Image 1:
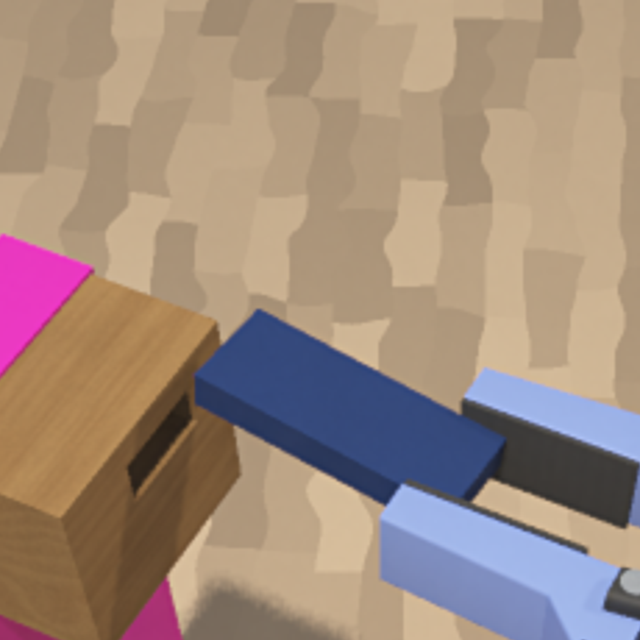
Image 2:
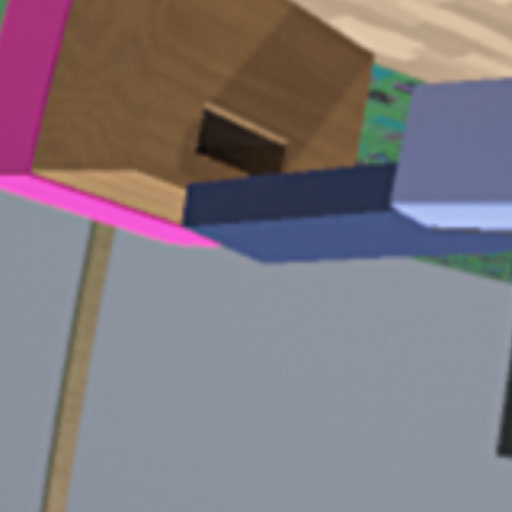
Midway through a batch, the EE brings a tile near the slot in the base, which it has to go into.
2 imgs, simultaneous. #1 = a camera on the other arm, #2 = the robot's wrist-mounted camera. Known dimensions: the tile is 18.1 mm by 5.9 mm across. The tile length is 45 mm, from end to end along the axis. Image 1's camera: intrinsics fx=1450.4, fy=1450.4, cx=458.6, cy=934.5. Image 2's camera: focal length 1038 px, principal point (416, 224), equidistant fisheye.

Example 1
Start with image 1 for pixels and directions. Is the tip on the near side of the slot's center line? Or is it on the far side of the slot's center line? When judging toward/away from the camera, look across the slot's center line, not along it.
Near side
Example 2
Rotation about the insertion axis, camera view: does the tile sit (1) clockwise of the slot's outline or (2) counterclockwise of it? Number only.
1
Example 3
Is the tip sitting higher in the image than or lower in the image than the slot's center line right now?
Higher
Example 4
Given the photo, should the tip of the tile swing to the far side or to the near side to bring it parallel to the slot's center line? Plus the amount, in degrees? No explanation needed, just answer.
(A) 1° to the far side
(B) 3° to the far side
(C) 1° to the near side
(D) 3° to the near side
B
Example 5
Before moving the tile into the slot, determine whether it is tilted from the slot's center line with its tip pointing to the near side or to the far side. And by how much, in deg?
Near side, 3°
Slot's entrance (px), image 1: (163, 443)
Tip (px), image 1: (226, 355)
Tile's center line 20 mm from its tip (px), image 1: (334, 413)
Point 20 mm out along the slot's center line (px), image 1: (270, 485)
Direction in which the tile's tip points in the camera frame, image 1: [-0.86, -0.49, 0.10]
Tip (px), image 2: (225, 225)
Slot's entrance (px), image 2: (245, 148)
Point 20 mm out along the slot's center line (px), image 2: (353, 146)
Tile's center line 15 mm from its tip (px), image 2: (317, 218)
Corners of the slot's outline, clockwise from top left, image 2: (207, 106), (288, 145), (281, 187), (197, 152)
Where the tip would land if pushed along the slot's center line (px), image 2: (182, 223)
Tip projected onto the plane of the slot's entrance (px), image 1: (180, 338)
